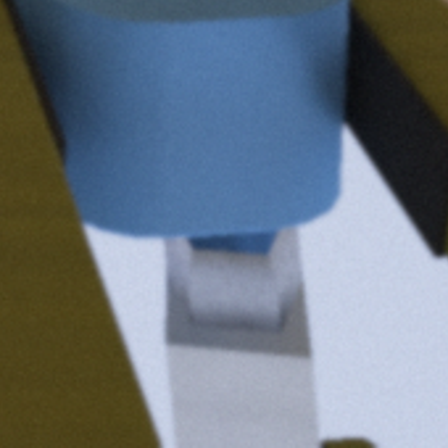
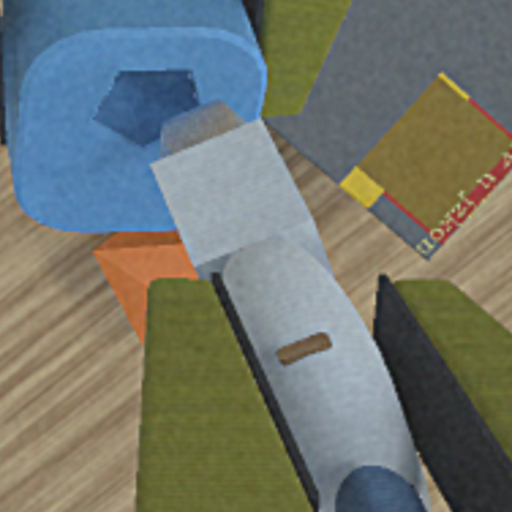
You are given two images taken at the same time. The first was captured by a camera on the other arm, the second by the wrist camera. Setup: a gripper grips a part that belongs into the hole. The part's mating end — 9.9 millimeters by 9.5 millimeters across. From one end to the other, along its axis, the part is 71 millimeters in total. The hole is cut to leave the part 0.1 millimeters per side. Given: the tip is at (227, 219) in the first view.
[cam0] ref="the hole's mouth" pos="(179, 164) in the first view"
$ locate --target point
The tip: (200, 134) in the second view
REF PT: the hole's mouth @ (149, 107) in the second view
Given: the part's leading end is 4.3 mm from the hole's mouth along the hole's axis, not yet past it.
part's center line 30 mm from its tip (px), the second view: (337, 429)
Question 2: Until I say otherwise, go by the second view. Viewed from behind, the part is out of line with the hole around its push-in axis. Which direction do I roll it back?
Clockwise
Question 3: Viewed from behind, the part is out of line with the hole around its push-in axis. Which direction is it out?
Counterclockwise
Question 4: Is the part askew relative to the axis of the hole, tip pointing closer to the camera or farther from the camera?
closer
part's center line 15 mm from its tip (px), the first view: (243, 391)
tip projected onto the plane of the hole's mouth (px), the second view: (190, 101)
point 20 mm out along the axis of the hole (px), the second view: (195, 277)
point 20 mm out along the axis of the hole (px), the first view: (172, 408)
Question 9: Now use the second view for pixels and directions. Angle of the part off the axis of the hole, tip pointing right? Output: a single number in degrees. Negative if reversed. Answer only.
-7
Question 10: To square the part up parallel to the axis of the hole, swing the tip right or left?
right
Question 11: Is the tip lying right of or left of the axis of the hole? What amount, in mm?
right, 3.7 mm
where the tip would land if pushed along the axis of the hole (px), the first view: (229, 165)
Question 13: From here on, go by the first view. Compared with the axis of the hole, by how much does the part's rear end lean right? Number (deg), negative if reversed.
6
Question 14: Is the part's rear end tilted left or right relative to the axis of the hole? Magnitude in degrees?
right, 6 degrees
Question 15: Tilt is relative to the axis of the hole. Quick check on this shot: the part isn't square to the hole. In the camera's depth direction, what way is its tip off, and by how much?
Toward the camera, 6°
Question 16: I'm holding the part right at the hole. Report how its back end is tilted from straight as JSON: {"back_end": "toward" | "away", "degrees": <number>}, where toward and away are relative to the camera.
{"back_end": "away", "degrees": 6}
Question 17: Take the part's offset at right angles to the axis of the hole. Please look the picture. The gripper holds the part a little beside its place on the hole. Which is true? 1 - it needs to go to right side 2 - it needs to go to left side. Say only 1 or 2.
2
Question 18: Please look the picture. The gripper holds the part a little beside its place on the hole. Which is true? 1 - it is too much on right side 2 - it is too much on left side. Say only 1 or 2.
1
